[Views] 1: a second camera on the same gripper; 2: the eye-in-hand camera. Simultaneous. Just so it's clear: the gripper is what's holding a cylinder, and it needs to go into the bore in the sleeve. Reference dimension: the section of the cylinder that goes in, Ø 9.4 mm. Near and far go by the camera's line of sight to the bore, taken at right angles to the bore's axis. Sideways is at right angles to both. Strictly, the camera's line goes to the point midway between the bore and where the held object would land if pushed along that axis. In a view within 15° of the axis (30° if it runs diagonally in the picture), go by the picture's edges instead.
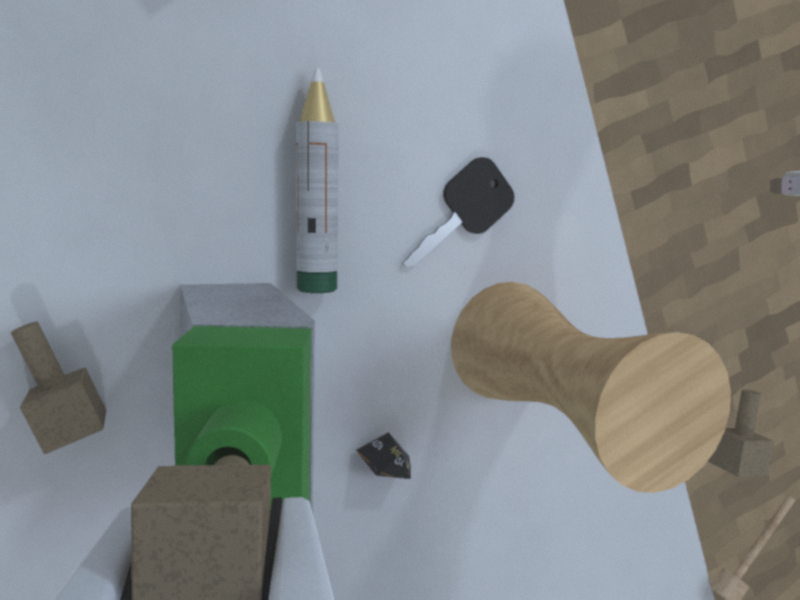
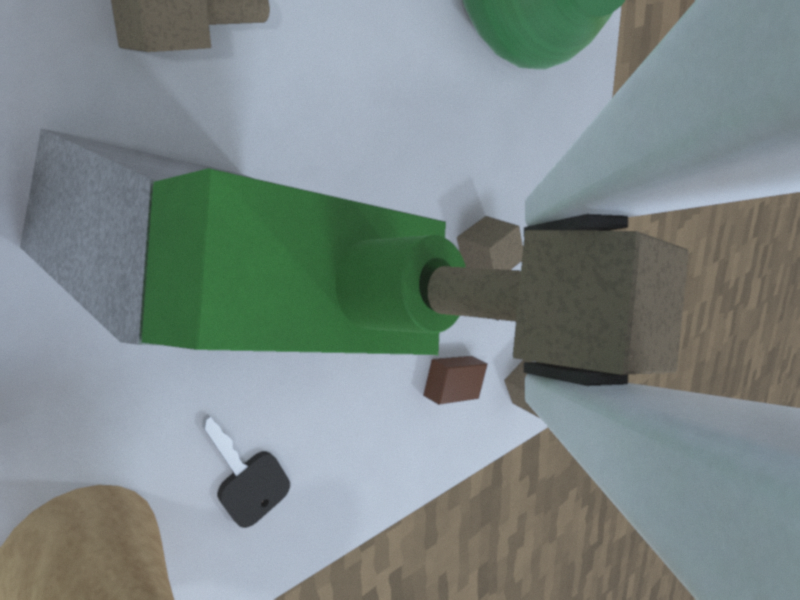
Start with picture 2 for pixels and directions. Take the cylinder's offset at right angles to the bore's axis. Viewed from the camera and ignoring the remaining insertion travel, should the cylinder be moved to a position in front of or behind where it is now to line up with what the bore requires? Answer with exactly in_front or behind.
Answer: behind
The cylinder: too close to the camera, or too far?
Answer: Too close
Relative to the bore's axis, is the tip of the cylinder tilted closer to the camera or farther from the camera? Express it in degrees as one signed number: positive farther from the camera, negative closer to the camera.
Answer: -4.0
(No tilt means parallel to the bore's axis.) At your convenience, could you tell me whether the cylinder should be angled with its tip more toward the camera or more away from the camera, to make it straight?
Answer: Away
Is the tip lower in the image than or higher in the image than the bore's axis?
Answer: Lower
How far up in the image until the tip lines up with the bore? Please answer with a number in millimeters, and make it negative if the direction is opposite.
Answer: +1.2
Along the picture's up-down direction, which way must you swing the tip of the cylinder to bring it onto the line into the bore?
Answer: Downward
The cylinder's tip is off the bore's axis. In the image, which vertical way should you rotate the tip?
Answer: Down
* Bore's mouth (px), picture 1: (228, 468)
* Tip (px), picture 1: (231, 475)
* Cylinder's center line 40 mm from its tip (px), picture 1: (199, 556)
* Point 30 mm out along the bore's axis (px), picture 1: (196, 534)
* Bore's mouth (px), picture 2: (437, 284)
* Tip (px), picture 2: (442, 290)
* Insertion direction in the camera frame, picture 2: [-0.70, -0.01, 0.72]
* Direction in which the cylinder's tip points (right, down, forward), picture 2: [-0.75, -0.07, 0.66]
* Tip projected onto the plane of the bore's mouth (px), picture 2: (435, 290)
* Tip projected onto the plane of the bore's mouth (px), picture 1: (233, 471)
